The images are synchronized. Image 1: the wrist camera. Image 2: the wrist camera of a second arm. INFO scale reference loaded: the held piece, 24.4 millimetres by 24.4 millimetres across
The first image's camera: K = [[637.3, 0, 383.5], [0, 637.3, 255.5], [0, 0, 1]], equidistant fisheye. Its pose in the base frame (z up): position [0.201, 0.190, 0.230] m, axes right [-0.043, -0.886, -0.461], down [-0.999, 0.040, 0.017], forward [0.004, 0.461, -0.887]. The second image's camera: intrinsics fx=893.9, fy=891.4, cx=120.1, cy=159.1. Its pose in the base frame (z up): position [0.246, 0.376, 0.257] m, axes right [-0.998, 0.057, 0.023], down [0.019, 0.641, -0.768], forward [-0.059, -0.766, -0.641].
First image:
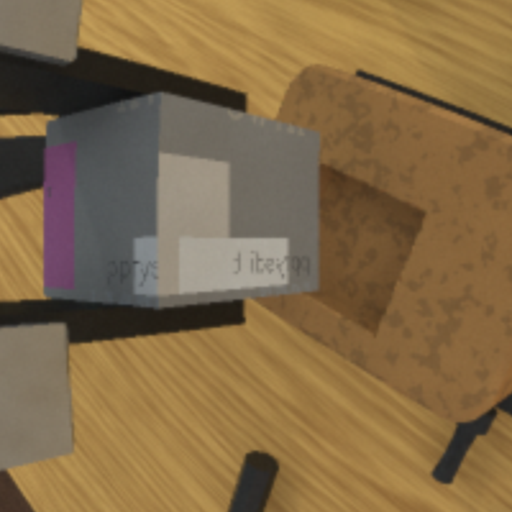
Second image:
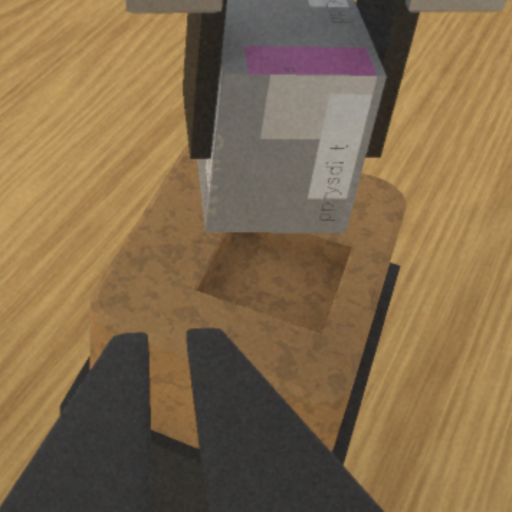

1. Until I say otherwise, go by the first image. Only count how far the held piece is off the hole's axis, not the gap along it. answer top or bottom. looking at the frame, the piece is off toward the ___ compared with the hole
top
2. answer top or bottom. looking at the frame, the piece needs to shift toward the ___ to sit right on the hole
bottom
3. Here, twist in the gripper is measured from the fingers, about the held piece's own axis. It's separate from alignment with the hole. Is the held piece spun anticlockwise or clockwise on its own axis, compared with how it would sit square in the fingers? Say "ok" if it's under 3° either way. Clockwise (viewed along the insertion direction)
ok
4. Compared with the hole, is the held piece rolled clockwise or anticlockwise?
Anticlockwise
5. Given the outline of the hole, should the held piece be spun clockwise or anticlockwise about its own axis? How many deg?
24.7° clockwise
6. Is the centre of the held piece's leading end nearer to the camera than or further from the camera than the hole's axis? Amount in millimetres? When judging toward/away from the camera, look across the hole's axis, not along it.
2.7 mm further
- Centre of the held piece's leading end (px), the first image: (257,213)
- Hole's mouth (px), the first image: (345,246)
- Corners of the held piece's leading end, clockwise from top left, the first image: (204,146), (319,132), (319,290), (203,285)
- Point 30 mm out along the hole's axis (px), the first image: (245,247)
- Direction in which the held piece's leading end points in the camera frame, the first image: [0.46, -0.02, 0.89]
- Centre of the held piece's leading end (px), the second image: (266,186)
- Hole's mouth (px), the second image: (276,266)
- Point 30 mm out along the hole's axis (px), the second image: (299,152)
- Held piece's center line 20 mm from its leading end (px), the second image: (281,97)
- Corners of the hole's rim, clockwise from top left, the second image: (237,209), (352,245), (322,332), (196,288)
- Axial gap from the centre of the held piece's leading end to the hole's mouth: 24.0 mm
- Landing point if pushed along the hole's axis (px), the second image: (251,275)
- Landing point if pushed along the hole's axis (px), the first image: (334,218)
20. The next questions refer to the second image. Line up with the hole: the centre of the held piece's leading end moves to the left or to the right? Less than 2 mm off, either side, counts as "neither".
Right
